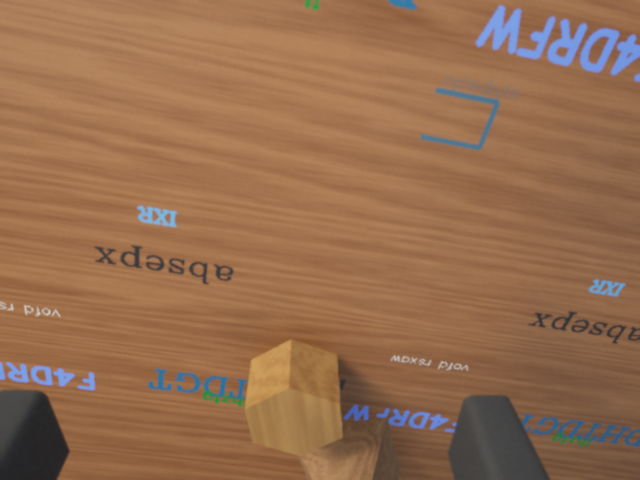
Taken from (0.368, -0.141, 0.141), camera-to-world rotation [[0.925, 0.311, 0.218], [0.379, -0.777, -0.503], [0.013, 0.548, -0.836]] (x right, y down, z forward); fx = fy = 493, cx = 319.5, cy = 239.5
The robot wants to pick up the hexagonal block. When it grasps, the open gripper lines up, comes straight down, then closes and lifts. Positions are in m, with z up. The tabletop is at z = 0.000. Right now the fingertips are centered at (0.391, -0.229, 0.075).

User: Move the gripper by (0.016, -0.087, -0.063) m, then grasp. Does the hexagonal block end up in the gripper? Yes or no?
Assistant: No

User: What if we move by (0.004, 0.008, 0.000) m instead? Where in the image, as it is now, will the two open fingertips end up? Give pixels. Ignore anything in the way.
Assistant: (86, 407) and (492, 411)

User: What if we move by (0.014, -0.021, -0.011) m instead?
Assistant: (126, 448) and (450, 451)
